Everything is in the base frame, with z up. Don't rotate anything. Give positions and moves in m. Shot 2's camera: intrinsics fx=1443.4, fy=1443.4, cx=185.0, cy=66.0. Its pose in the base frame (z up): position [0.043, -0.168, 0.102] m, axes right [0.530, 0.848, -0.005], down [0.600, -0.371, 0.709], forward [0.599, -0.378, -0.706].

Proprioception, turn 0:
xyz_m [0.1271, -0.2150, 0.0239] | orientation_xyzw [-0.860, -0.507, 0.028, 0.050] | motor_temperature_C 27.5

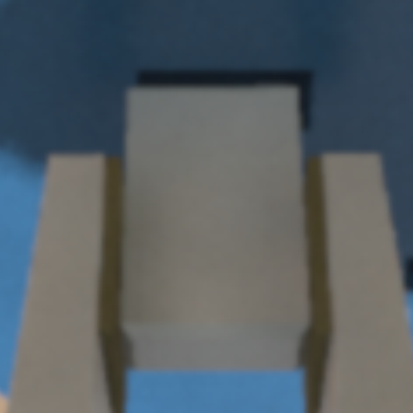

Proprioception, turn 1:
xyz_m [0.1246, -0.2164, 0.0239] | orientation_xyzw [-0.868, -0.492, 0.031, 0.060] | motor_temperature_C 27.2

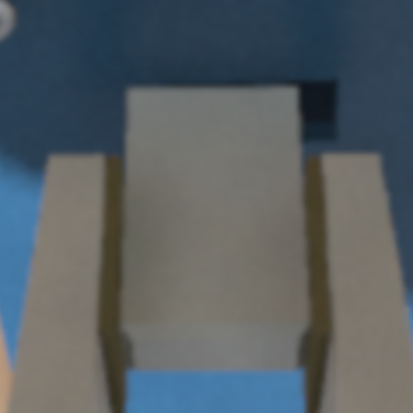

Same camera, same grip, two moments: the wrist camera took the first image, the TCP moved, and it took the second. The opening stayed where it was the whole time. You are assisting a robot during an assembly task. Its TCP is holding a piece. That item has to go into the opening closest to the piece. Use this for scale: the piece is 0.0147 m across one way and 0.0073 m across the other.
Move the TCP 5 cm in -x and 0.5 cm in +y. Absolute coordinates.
[0.0746, -0.2114, 0.0239]
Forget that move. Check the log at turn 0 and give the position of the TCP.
[0.1271, -0.2150, 0.0239]
